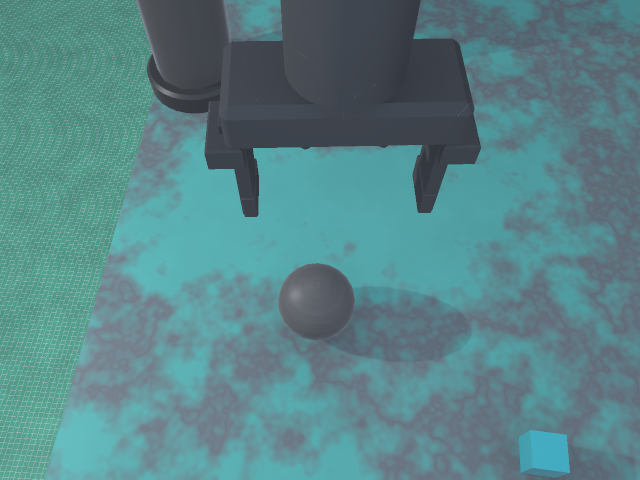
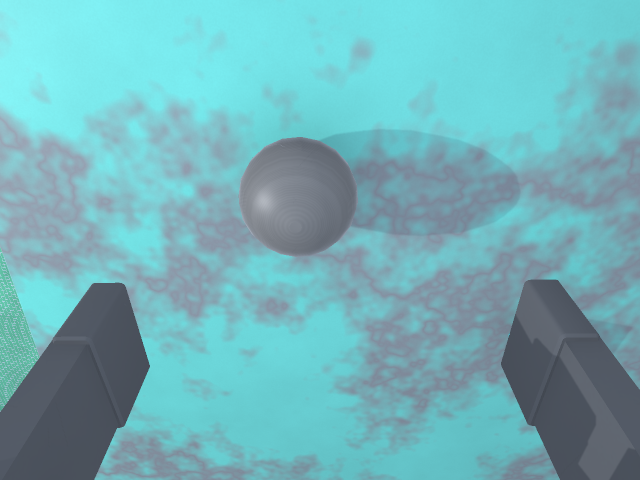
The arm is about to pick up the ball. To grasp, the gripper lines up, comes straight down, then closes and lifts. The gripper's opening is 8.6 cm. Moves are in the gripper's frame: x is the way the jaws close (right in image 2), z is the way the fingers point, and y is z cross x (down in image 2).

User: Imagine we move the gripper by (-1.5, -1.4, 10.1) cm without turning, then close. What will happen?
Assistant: A finger catches its edge, and pushes it aside.

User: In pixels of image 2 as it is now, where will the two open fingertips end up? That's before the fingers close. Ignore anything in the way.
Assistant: (181, 130) and (391, 128)

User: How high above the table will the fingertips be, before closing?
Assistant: 2.9 cm
